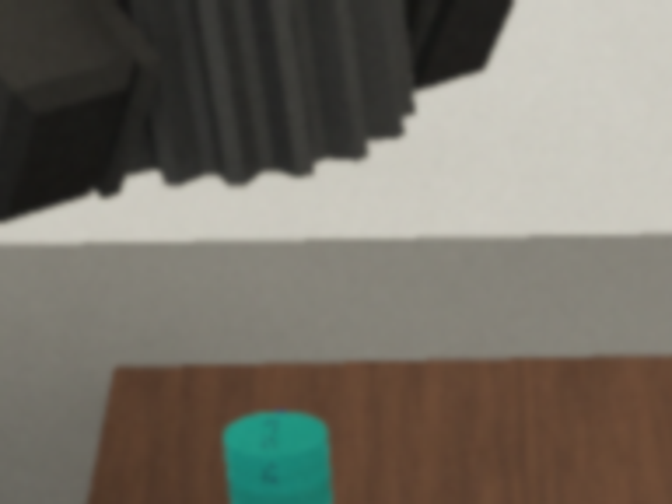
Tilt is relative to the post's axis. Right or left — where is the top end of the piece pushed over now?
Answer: It is pushed over to the left.
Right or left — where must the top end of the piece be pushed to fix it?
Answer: It must be pushed to the right.
